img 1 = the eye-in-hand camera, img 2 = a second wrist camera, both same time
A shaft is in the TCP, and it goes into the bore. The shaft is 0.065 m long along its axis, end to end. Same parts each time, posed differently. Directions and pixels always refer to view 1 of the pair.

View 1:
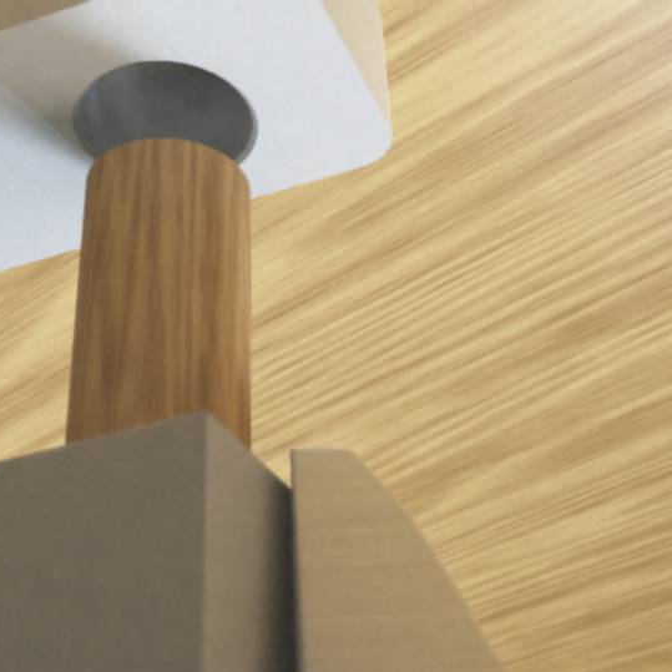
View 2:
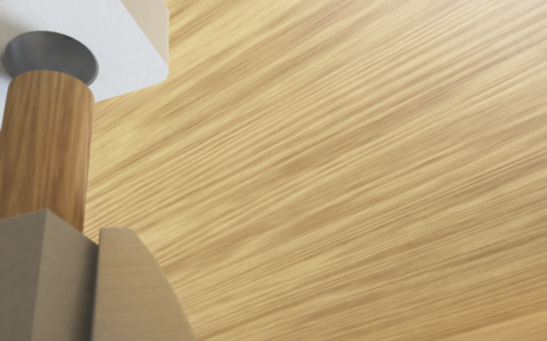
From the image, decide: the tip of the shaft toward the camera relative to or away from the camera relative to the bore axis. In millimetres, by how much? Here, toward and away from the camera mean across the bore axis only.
3.3 mm away

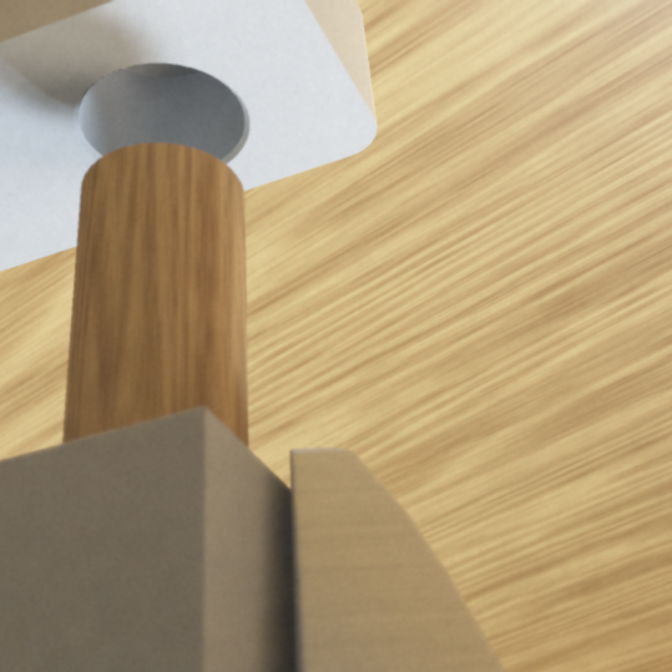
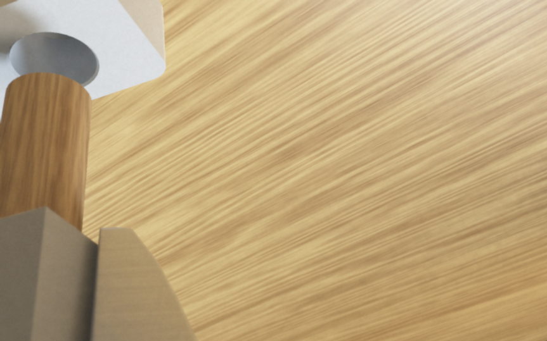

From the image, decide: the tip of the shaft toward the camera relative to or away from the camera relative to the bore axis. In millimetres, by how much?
2.1 mm toward
